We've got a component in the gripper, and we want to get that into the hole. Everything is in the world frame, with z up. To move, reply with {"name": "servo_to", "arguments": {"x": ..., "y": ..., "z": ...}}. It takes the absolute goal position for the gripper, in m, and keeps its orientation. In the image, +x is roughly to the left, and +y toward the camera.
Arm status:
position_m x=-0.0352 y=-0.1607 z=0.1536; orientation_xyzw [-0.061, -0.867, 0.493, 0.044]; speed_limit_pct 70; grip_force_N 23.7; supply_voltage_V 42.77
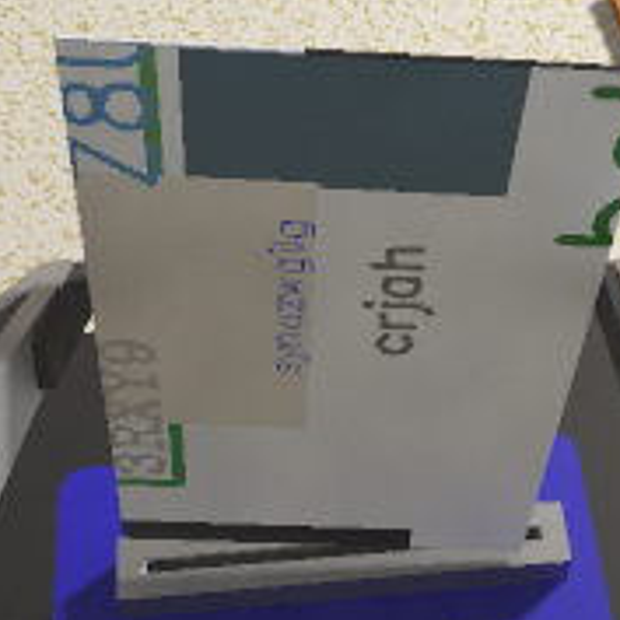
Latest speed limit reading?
70%
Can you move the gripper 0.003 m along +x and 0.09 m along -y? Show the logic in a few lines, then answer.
Now at x=-0.0352 y=-0.1607 z=0.1536
Move by x=0.0030 y=-0.0900 z=0.0000
x: -0.0352 + 0.0030 = -0.0322
y: -0.1607 - 0.0900 = -0.2507
z: 0.1536 + 0.0000 = 0.1536
Final answer: {"name": "servo_to", "arguments": {"x": -0.0322, "y": -0.2507, "z": 0.1536}}
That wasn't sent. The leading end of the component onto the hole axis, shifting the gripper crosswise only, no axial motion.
{"name": "servo_to", "arguments": {"x": -0.0379, "y": -0.1606, "z": 0.1536}}
